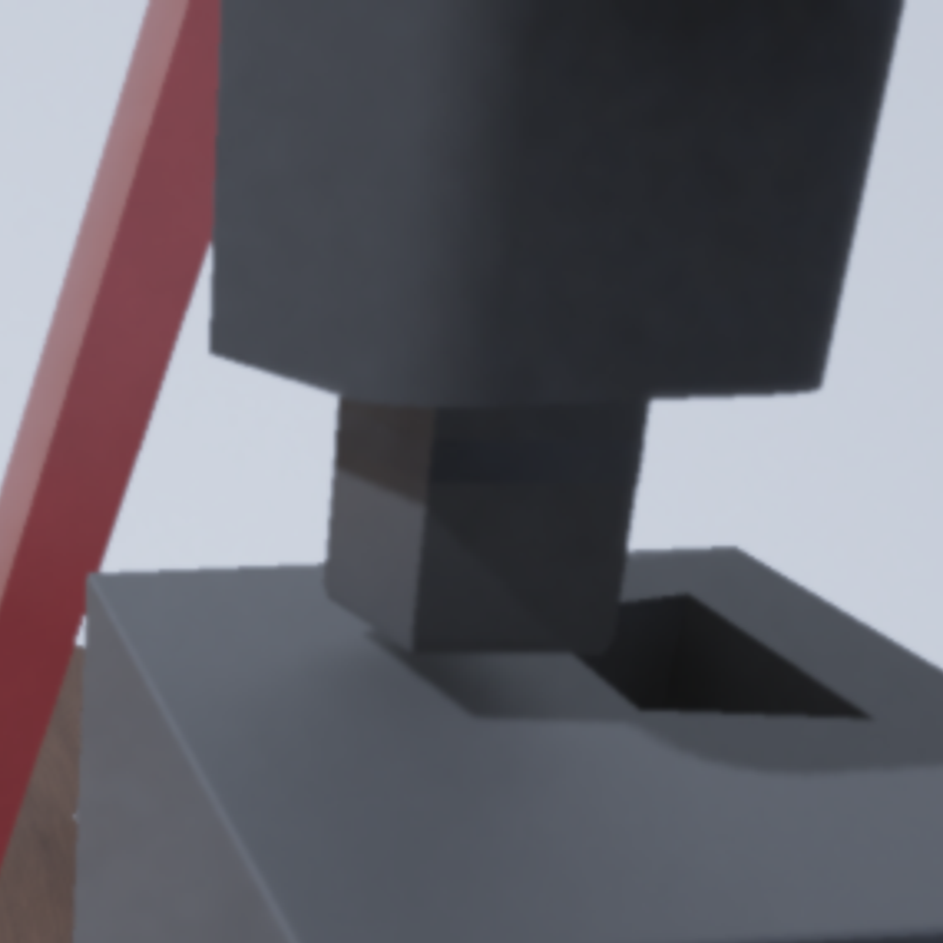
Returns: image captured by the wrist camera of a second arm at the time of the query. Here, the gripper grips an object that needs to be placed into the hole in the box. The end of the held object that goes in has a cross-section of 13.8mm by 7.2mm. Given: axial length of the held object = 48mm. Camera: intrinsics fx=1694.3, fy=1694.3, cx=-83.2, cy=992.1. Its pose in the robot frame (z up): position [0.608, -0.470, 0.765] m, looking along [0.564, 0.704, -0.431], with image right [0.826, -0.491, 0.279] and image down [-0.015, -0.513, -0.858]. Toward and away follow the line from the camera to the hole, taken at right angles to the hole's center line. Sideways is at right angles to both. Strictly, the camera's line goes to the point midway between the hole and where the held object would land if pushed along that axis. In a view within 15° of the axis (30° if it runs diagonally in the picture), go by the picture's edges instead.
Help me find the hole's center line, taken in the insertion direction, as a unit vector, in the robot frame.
[0.29, -0.08, -0.95]

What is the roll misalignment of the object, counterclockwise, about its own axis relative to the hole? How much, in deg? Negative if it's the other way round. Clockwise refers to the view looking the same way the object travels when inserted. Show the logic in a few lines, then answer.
Across its tip, its midline runs from (367, 623) to (528, 616)
Matched to the hole, that would run from (366, 623) to (528, 616)
So it's rolled about 1° counterclockwise
Answer: +1

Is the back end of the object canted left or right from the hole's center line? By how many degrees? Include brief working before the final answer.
Tip at (447, 619)
20 mm back along its center line: (510, 69)
If it were straight, that would be at (532, 69)
The difference has a component of 25.8 px left
At about 29.25 px/mm, that's 25.8 / 29.25 = 0.9 mm
Its back end leans asin(0.9 / 20) = 3° that way, so its tip points right
Answer: Left, 3°

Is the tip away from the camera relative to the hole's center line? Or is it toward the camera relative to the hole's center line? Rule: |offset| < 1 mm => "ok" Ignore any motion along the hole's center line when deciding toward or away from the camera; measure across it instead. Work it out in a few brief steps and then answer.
Tip at (447, 619), hole at (676, 655)
Gap along the axis ≈ 2.2 mm
Pushed straight in, it lands at (440, 670)
Its miss has a component of 41.6 px toward the camera
Scale that way ≈ 8.11 px/mm
Offset = 41.6 / 8.11 = 5.1 mm
Answer: Toward

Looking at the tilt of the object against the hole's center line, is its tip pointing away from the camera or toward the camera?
Toward

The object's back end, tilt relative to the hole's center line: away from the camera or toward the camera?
Away
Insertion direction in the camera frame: [0.02, 0.85, 0.52]
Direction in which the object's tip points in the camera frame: [0.02, 0.90, 0.43]
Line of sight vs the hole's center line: 71°
